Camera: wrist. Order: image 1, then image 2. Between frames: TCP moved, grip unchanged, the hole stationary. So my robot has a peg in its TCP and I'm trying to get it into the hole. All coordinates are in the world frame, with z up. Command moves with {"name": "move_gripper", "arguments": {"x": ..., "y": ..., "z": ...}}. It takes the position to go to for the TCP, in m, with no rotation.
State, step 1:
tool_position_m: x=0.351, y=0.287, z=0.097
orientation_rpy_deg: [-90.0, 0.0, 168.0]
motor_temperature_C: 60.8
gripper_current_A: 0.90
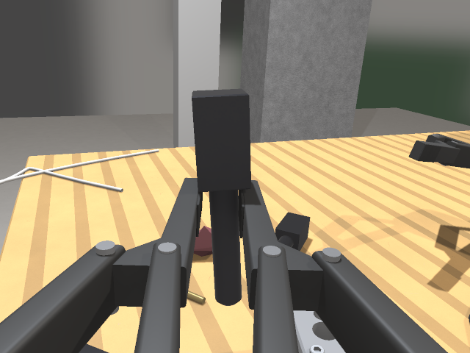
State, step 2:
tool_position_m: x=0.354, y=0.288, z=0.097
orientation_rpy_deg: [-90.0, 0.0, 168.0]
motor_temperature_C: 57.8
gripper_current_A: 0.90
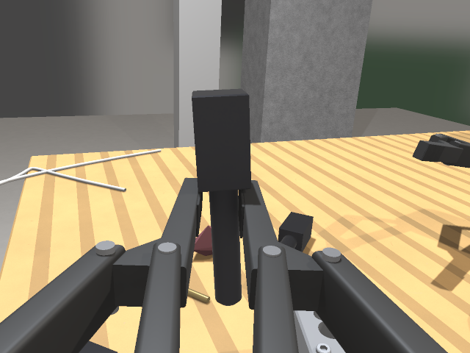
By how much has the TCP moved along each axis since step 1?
x=0.003, y=0.001, z=0.000

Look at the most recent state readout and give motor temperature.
57.8 C

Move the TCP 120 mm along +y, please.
{"name": "move_gripper", "arguments": {"x": 0.354, "y": 0.408, "z": 0.097}}
